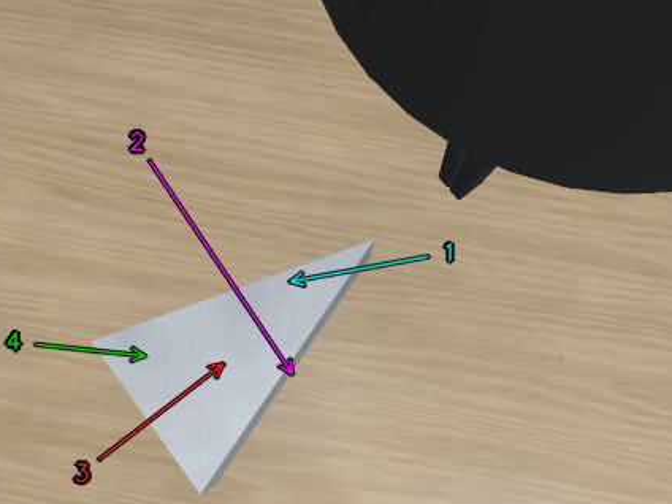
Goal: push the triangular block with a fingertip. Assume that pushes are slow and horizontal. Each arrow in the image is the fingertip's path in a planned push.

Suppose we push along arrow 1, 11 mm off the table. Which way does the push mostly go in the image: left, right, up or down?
left

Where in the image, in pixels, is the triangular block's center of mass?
[230, 358]

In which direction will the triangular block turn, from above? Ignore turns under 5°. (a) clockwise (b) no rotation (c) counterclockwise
c
